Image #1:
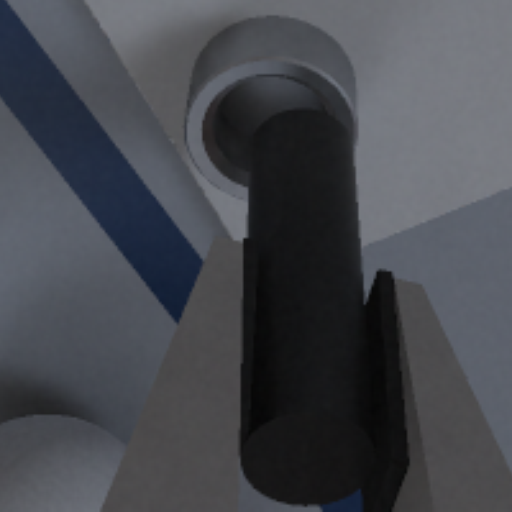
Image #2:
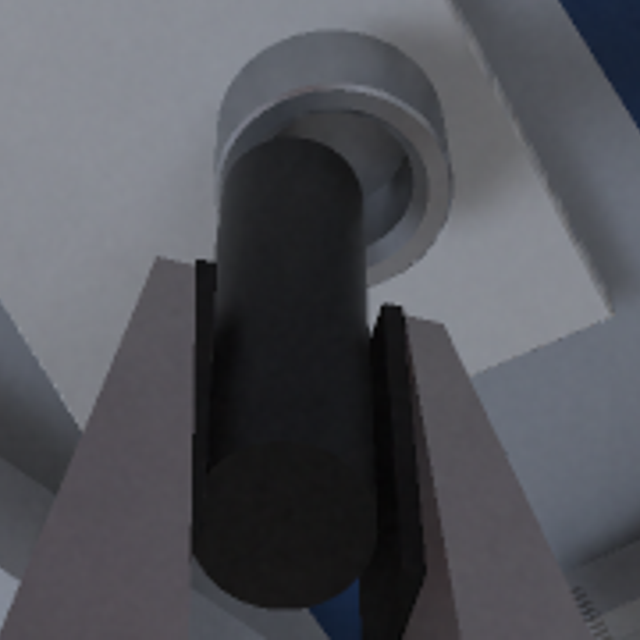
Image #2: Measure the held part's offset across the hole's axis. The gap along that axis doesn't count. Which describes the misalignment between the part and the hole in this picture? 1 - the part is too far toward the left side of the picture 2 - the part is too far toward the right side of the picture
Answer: 1
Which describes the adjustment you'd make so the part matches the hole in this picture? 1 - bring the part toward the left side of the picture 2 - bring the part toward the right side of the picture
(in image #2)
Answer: 2
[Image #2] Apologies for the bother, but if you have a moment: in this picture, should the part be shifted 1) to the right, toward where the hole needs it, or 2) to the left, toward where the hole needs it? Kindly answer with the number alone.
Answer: 1
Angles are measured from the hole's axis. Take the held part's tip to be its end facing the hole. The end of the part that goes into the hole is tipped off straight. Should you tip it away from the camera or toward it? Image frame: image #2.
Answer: toward
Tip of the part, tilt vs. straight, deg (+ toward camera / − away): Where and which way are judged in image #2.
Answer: -5°
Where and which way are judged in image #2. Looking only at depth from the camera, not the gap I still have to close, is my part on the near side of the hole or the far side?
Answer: It's on the near side.
